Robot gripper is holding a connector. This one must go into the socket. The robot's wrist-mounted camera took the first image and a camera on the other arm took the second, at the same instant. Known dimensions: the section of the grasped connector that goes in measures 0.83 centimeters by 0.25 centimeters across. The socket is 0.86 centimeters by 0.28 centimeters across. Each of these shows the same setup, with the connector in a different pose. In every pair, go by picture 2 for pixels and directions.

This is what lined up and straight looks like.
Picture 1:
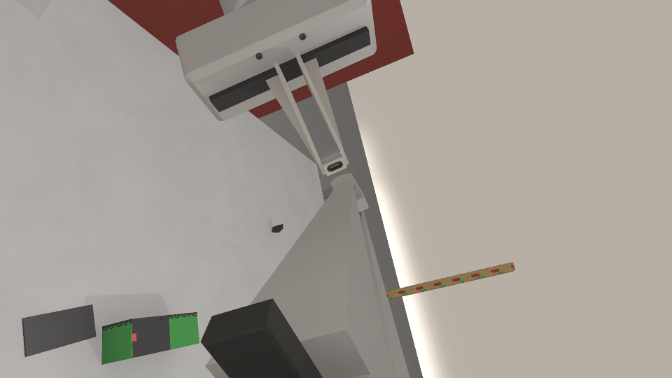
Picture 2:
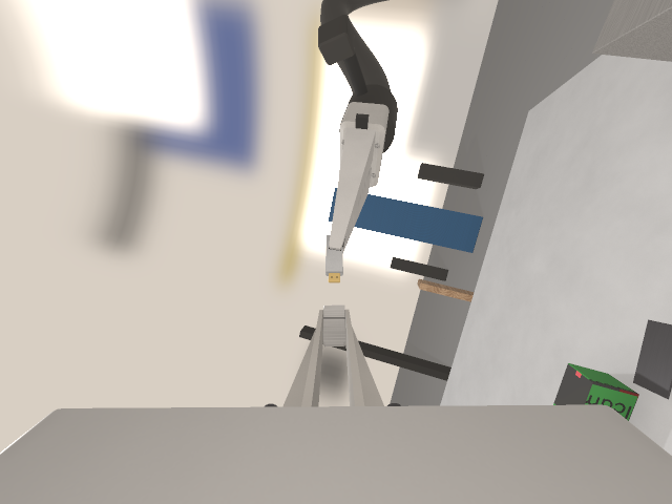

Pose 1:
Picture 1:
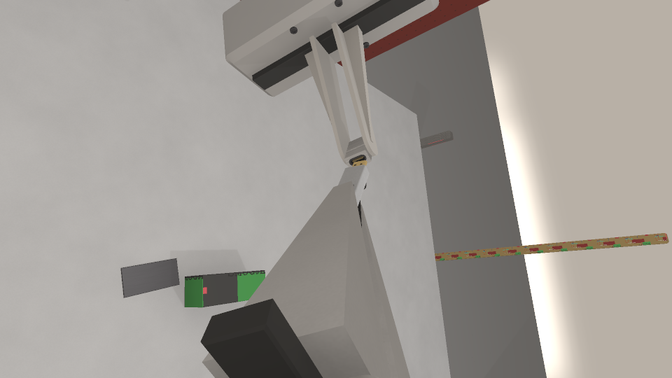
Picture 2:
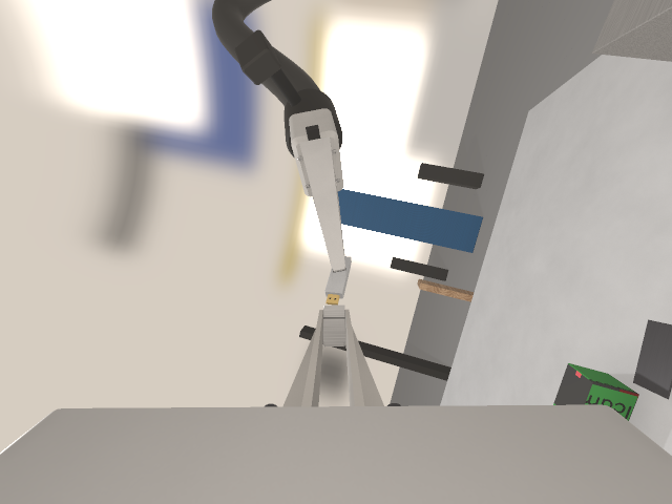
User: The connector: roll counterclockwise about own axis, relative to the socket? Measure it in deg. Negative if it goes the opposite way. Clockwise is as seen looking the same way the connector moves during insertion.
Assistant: -7
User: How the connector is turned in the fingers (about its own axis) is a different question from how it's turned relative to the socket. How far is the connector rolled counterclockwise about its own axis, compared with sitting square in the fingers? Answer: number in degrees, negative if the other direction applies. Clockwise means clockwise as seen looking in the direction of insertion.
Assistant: -2

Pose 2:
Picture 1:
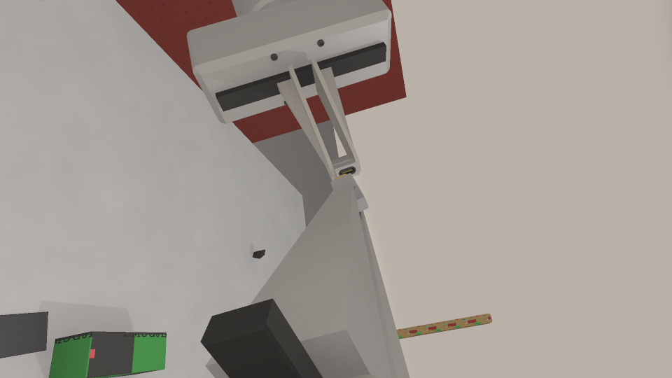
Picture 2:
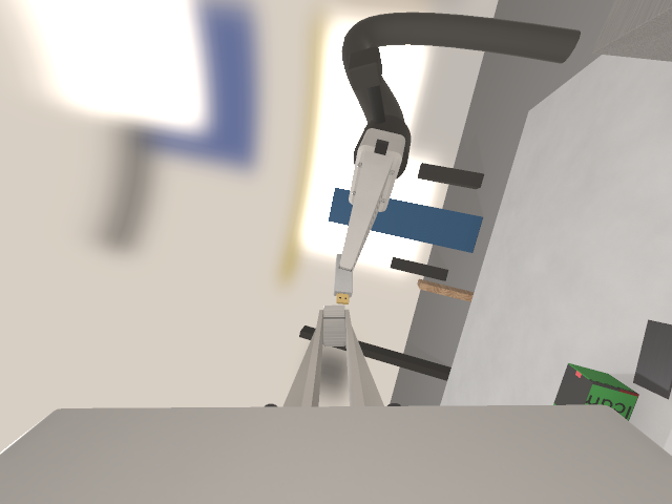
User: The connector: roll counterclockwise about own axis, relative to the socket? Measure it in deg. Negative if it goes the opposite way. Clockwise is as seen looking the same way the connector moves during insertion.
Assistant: 7
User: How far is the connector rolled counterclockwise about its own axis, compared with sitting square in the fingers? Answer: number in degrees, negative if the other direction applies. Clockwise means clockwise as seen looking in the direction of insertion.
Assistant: 0

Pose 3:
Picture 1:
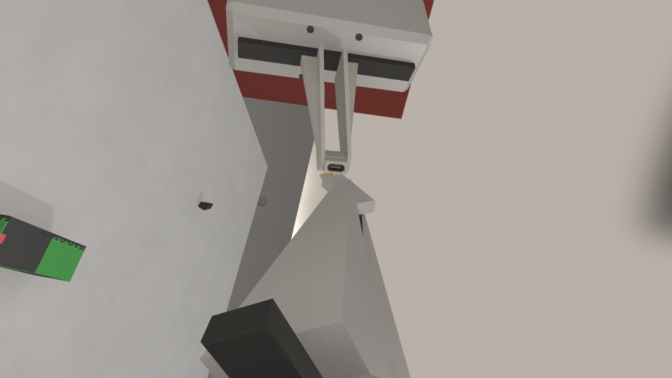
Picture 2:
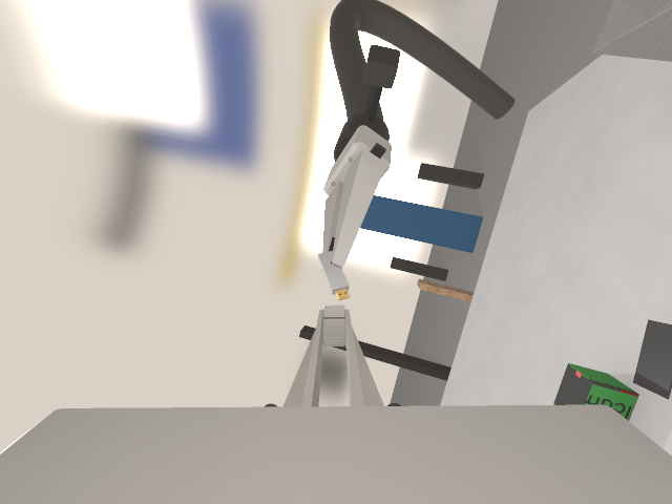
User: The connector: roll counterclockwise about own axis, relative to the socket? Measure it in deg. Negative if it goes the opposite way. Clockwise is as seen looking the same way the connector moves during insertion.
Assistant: 3
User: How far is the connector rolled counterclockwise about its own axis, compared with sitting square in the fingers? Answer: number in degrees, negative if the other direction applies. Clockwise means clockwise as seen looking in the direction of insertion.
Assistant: -25

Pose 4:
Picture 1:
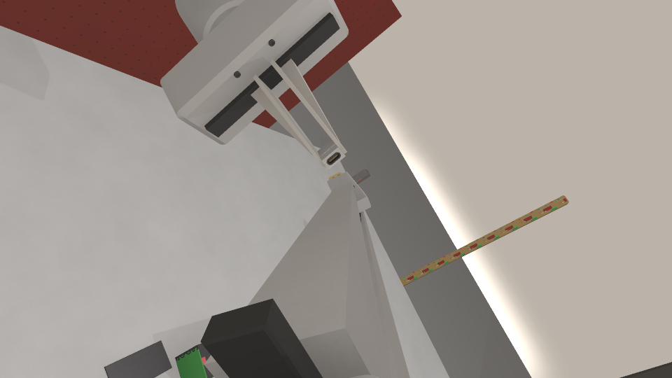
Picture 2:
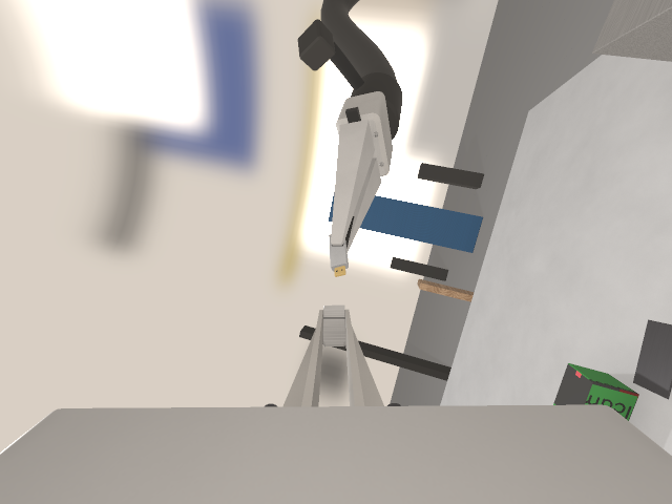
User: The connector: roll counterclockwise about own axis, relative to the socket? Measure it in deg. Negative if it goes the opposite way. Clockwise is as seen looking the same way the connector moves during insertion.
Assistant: -17
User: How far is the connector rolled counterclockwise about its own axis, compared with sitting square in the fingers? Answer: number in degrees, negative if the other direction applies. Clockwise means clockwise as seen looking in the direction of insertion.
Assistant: 0
